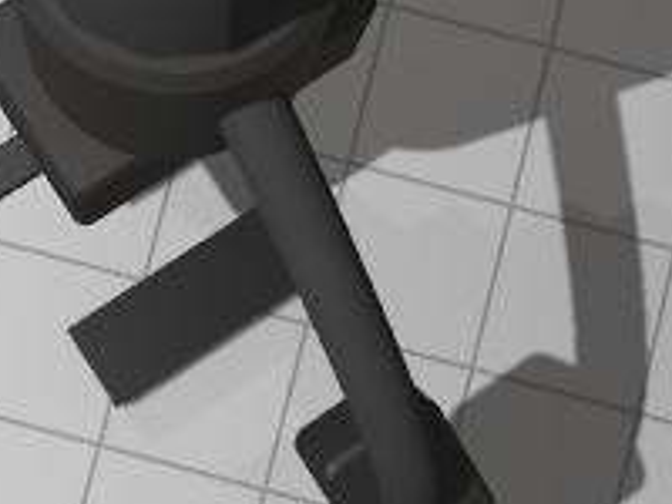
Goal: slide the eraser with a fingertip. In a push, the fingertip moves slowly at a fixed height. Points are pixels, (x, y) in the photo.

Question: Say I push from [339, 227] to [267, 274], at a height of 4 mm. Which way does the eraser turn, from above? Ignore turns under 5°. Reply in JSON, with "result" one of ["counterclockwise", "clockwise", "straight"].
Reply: {"result": "straight"}
